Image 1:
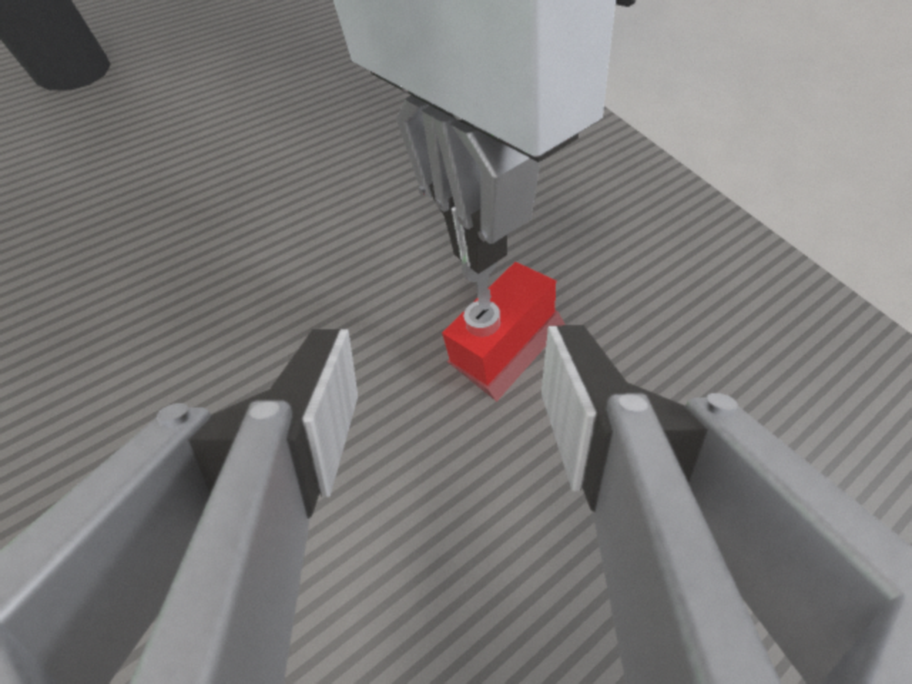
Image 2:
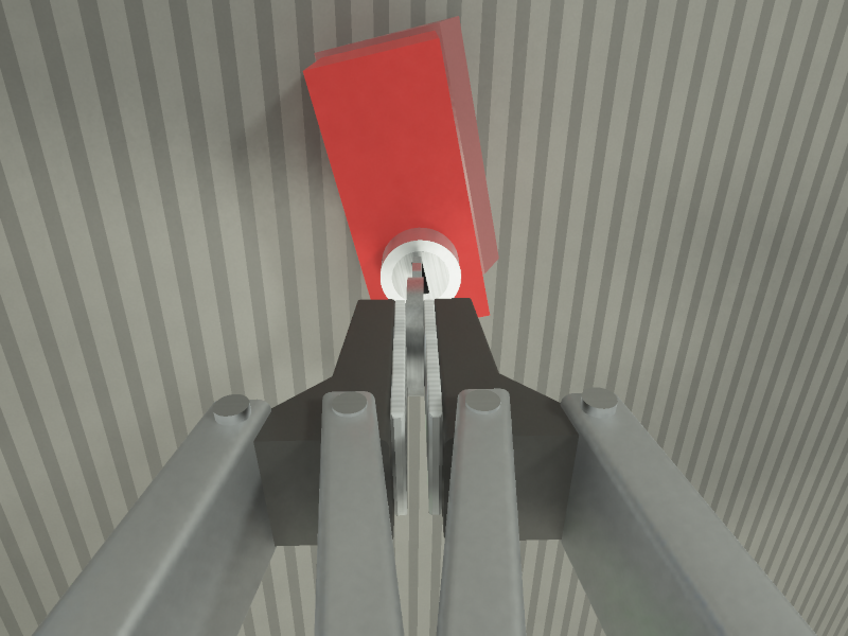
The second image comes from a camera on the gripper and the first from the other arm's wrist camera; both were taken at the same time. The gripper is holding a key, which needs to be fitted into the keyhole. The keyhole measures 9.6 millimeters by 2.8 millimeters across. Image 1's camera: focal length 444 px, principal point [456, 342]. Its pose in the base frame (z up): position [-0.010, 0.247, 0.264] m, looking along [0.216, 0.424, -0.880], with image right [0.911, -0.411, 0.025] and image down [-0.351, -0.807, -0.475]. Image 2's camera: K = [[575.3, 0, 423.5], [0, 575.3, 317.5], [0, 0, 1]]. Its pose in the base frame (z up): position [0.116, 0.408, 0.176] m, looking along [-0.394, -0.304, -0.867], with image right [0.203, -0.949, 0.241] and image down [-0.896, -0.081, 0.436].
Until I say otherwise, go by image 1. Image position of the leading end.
[486, 307]

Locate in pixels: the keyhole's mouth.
[481, 313]

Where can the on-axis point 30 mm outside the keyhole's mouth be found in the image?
[475, 277]

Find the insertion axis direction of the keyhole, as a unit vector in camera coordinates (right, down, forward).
[0.15, 0.60, 0.79]

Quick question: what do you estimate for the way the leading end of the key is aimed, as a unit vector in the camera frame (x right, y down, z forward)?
[0.14, 0.62, 0.78]

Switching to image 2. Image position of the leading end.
[417, 263]

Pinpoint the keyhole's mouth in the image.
[420, 278]

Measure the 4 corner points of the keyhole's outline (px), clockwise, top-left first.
[411, 262], [421, 260], [429, 293], [419, 295]

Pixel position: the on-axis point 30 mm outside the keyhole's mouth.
[422, 338]

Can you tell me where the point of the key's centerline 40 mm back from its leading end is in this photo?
[415, 345]

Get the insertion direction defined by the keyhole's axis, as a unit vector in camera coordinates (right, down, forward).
[-0.02, -0.49, 0.87]

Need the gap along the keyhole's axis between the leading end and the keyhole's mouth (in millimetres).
1.1 mm

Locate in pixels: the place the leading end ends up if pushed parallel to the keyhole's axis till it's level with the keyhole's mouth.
[417, 261]

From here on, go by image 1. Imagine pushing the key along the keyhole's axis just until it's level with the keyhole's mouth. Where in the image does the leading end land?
[486, 308]

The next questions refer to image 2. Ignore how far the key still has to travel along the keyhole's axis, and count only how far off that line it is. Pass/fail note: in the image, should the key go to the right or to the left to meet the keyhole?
To the right

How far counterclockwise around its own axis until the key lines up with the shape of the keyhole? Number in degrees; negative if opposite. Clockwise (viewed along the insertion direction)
+12

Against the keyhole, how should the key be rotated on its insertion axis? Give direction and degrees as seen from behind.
Anticlockwise 12°

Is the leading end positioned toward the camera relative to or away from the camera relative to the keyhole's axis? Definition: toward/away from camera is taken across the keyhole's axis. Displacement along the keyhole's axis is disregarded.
toward

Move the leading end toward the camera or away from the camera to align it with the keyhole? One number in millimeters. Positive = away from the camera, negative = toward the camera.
+4.6

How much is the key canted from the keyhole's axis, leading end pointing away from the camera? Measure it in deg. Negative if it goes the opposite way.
+1

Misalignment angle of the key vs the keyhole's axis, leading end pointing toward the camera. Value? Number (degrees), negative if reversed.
-1

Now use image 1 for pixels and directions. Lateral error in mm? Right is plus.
3.5 mm
